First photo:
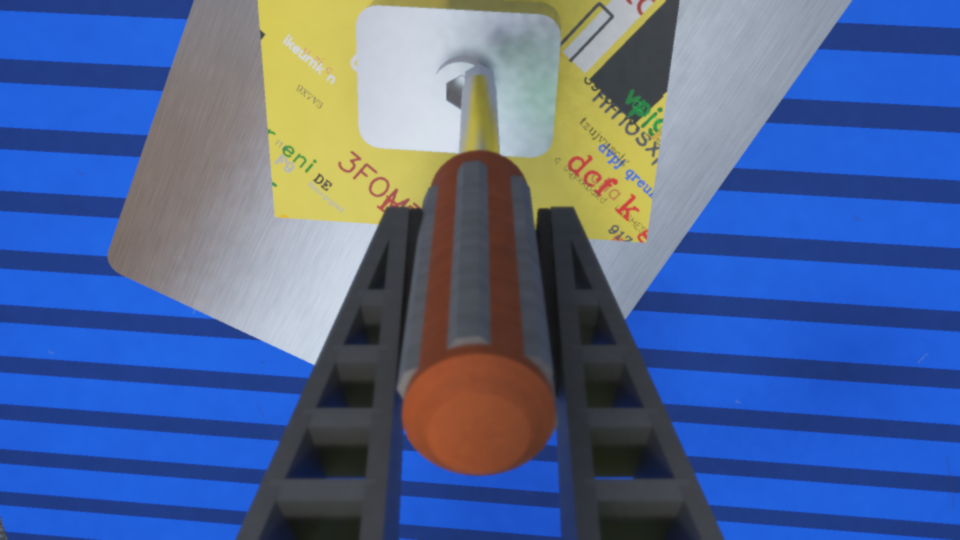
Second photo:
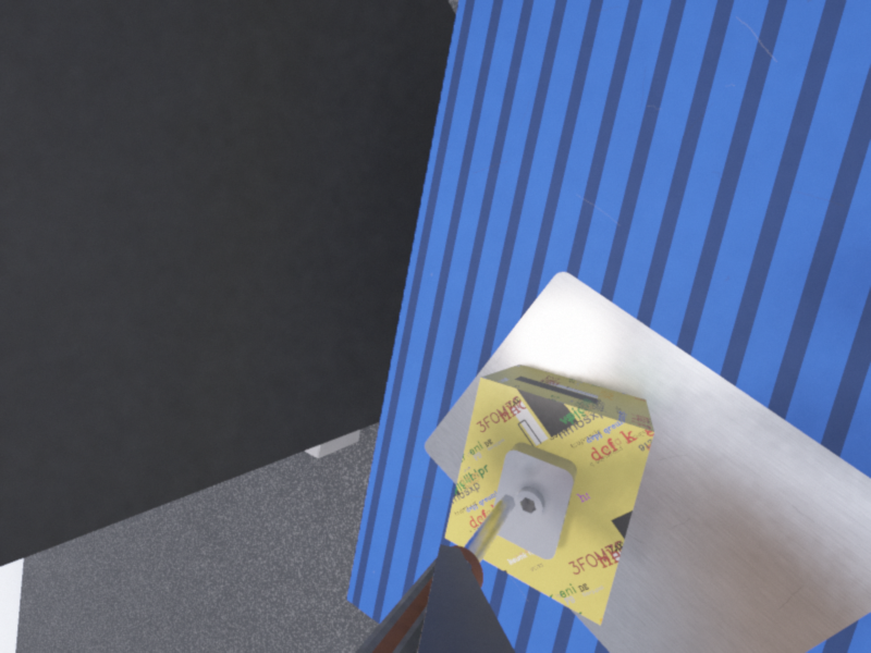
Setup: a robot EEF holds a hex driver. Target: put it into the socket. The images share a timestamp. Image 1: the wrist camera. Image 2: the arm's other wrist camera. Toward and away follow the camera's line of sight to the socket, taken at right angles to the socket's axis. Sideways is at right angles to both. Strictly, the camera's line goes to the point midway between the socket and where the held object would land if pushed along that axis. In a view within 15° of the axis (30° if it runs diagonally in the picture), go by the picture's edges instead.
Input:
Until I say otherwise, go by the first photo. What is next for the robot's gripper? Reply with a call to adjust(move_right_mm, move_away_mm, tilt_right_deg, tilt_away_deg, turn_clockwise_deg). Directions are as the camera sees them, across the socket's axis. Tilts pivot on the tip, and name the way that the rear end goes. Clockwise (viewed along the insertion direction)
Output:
adjust(-3.2, 9.5, -5, 0, 2)
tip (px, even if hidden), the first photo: x=479, y=79
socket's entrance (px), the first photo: x=461, y=92
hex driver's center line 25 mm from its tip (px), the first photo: x=479, y=112
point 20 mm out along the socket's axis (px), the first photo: x=453, y=115
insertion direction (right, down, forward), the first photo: [0.08, -0.46, 0.89]
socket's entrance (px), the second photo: x=527, y=505
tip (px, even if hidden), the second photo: x=508, y=501
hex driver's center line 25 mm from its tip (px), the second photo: x=495, y=520
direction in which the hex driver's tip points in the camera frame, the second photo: [0.43, 0.08, 0.90]
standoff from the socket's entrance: 15.9 mm
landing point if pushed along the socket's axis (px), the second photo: x=516, y=489
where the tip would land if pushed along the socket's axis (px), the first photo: x=484, y=63
